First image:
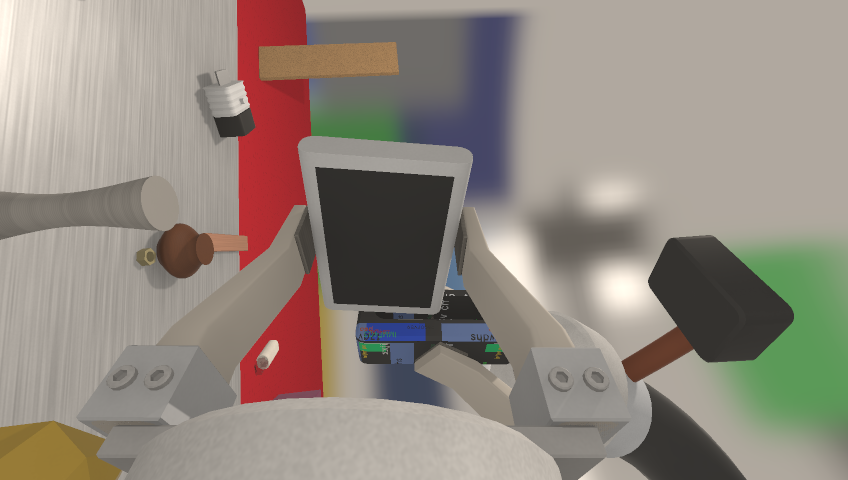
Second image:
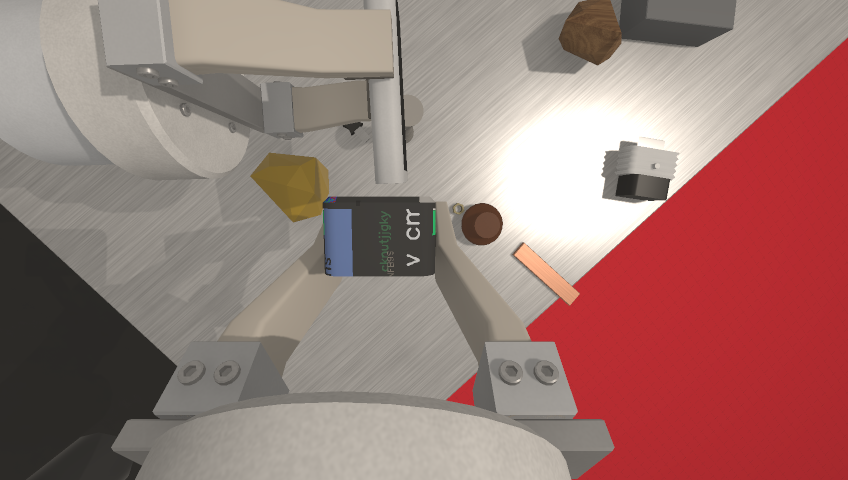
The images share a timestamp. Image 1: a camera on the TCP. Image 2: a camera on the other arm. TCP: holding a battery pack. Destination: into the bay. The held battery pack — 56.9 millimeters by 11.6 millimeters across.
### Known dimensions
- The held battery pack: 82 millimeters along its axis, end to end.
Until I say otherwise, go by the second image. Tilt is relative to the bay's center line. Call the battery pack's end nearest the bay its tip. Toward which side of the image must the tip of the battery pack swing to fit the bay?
Left
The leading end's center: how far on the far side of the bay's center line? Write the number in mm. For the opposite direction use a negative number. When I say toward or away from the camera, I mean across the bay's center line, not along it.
+25.4
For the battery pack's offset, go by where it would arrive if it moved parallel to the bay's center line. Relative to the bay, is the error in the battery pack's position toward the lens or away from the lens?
Away from the lens
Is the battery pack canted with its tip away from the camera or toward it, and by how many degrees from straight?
Tip away from the camera, 4°
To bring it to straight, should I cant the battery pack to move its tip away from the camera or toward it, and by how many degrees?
Tip toward the camera, 4°
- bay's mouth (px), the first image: [433, 307]
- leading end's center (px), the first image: [383, 302]
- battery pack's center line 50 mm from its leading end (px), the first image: [385, 224]
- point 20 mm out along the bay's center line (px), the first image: [435, 280]
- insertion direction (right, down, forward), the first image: [-0.02, 0.77, 0.64]
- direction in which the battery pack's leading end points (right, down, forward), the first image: [-0.08, 0.74, 0.67]
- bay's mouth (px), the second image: [396, 197]
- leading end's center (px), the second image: [394, 182]
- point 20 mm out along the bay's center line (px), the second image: [396, 145]
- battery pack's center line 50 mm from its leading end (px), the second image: [387, 67]
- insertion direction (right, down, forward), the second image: [0.00, 0.99, 0.12]
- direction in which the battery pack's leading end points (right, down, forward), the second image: [0.04, 0.98, 0.18]
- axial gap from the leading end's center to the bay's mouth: 7.0 mm
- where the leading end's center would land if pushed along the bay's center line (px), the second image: [394, 197]
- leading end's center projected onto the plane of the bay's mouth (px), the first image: [383, 311]
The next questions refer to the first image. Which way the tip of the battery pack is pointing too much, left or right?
It points too much to the left.
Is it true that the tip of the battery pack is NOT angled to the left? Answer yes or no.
no
